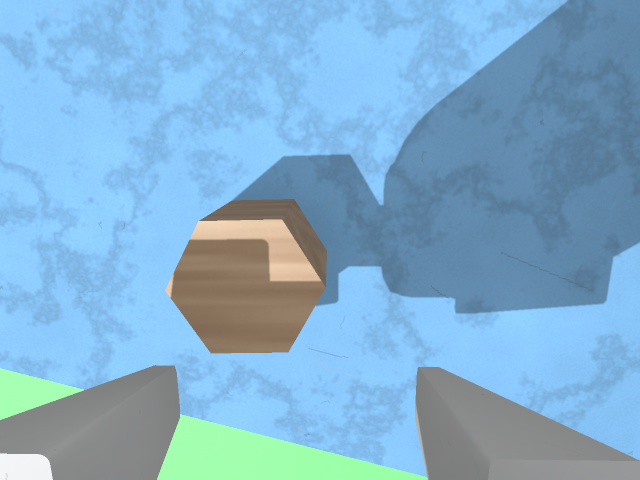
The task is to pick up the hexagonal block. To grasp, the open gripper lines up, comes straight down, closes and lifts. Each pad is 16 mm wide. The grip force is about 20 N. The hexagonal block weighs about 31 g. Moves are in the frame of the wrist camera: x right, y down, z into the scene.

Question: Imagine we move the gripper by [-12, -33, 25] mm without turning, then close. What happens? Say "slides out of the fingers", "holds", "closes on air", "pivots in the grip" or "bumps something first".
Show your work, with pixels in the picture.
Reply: Open fingertips: [166, 271] and [363, 271]
Their height above the table: 10 mm
Way in: clear.
The fingers overlap it by 29 mm from their tips.
Width at the pads: 44 mm
Once gripped, the pads press on it head-on.
Weight: about 31 g
Center of mass: [257, 268], 4 mm horizontally from the middle of where it's gripped
The pads can hold that.
Answer: holds

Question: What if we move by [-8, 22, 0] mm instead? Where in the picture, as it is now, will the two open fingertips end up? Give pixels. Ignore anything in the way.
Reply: [150, 466] and [387, 469]
